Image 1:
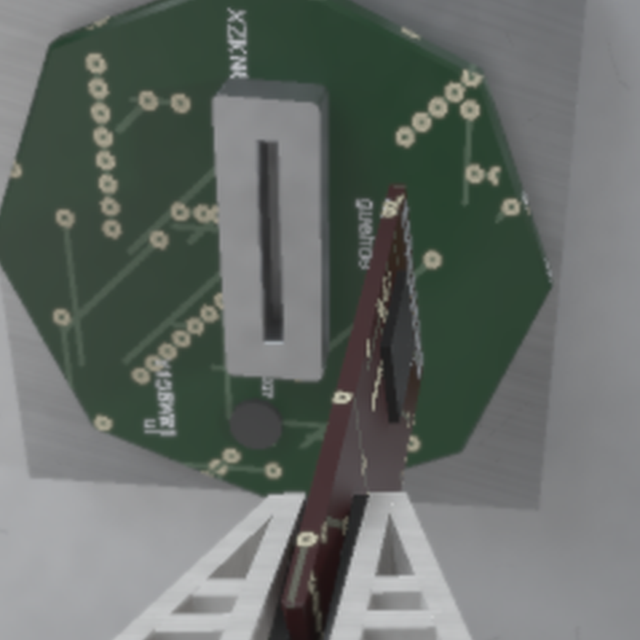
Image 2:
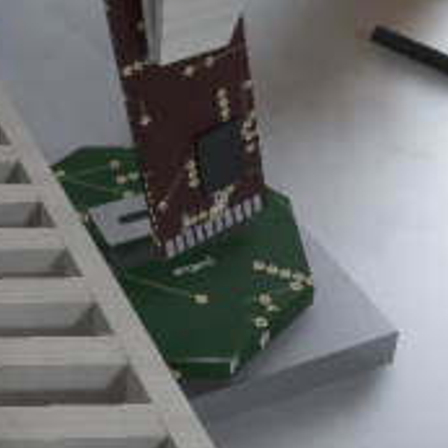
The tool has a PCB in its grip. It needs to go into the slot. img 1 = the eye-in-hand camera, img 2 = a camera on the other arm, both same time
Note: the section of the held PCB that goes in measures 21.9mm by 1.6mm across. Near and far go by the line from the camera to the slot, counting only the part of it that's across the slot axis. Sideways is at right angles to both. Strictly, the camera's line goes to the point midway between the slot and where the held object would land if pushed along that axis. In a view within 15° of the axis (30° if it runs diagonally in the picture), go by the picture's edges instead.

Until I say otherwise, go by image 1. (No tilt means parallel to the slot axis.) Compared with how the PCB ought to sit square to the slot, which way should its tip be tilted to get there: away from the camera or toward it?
Away from the camera
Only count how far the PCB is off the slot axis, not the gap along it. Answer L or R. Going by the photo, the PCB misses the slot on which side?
R
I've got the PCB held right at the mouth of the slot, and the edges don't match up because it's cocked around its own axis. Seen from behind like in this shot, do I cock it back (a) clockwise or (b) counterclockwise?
a
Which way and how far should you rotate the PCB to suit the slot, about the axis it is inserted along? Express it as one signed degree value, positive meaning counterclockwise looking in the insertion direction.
-6°
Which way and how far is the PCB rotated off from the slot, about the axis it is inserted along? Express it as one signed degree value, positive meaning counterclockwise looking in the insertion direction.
+6°
